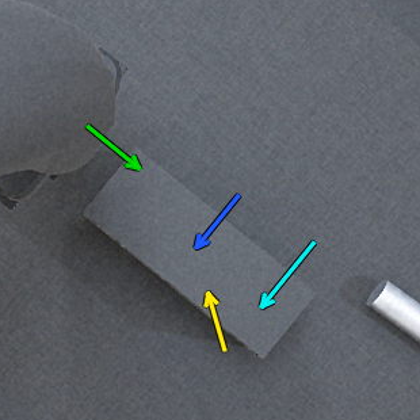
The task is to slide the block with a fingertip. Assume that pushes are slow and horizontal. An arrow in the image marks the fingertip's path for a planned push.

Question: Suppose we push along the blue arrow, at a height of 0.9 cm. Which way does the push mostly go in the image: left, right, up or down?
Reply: down

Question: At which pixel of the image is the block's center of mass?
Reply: [193, 252]

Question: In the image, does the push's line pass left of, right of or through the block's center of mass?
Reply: Through it

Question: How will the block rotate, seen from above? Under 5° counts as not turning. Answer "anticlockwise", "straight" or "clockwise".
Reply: straight
